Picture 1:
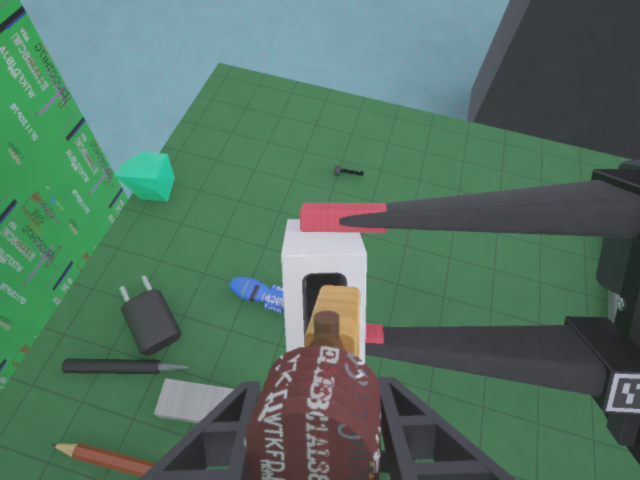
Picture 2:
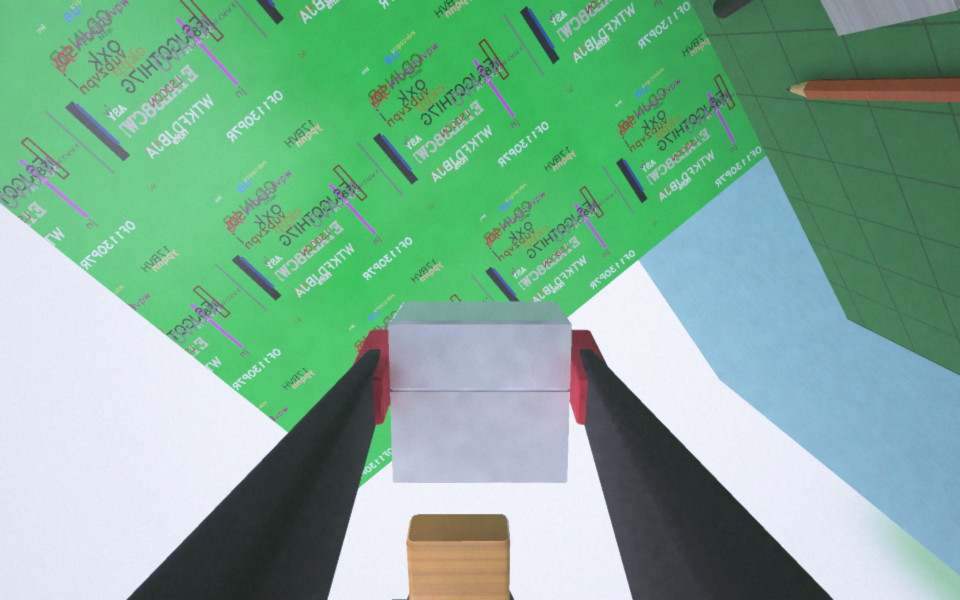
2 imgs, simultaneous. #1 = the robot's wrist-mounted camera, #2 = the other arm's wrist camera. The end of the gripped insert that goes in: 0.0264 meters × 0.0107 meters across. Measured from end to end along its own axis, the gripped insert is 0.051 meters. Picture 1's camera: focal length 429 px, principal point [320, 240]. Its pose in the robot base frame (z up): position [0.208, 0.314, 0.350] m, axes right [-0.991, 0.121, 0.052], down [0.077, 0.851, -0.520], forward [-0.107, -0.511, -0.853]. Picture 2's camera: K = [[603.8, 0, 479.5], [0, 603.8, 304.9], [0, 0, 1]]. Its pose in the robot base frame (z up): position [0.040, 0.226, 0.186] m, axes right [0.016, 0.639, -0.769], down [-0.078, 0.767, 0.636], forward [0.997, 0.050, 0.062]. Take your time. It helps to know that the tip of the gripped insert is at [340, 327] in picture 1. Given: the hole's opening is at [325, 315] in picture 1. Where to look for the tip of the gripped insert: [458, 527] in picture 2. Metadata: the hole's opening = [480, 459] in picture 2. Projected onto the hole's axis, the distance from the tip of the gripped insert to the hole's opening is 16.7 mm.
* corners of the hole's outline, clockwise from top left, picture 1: [304, 276], [344, 274], [344, 352], [307, 353]
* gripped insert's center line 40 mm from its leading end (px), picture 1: [319, 436]
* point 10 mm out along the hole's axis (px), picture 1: [326, 332]
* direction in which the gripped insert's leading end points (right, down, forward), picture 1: [0.15, -0.33, 0.93]
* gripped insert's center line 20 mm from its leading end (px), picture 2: [459, 587]
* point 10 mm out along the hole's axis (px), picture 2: [480, 495]
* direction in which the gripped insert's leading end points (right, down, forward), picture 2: [-0.01, -0.94, -0.34]
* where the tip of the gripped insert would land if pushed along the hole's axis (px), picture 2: [458, 466]
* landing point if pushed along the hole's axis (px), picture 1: [337, 299]
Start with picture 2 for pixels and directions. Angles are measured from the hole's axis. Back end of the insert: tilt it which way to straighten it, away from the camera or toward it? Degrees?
Toward the camera, 10°
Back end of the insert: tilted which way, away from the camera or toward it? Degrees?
Away from the camera, 10°
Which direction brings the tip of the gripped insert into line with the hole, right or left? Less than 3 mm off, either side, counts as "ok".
right
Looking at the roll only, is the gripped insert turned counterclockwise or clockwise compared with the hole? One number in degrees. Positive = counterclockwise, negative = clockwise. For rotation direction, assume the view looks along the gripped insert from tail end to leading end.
0
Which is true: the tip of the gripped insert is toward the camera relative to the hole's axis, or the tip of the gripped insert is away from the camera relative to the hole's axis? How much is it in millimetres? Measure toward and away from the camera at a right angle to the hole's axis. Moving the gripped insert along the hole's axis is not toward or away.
toward, 3.8 mm
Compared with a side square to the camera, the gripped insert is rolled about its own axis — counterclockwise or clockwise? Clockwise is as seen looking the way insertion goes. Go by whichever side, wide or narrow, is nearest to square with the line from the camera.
counterclockwise
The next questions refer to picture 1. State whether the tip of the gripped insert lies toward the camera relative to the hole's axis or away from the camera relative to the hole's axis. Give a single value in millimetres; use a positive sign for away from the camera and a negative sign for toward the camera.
-5.2
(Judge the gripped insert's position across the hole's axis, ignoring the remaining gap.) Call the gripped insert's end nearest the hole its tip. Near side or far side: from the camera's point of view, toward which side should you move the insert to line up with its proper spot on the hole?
Far side
